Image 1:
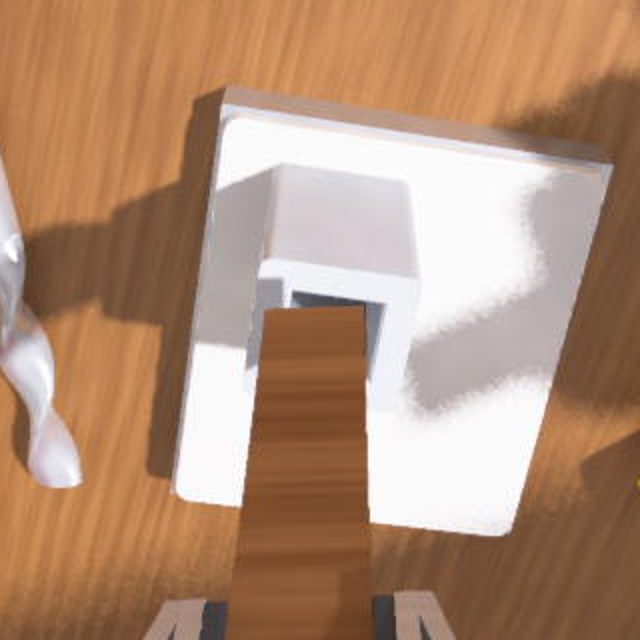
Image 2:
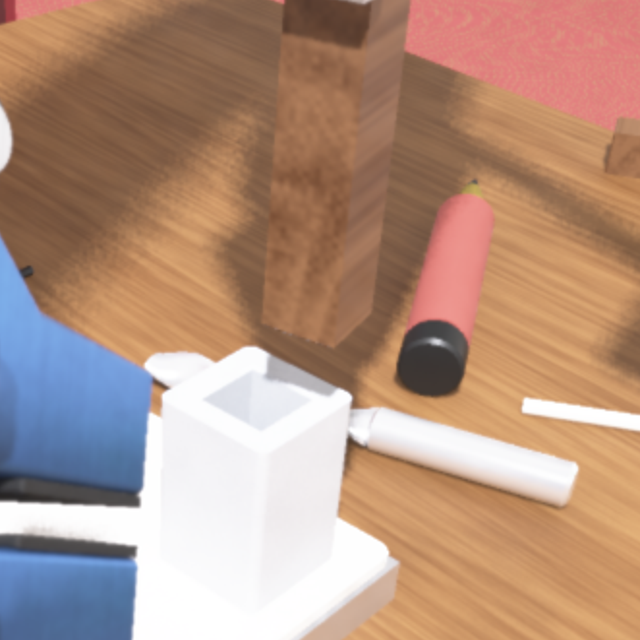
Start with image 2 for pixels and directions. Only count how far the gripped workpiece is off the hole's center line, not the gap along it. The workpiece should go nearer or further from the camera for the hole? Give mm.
Further, 3.2 mm.
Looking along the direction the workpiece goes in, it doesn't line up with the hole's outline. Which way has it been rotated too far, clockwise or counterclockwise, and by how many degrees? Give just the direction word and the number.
counterclockwise 11
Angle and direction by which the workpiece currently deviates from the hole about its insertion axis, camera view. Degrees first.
11° counterclockwise
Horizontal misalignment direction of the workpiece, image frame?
right
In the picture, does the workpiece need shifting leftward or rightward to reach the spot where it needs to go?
It needs shifting leftward.
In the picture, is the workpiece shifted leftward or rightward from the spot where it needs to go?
It's shifted rightward.
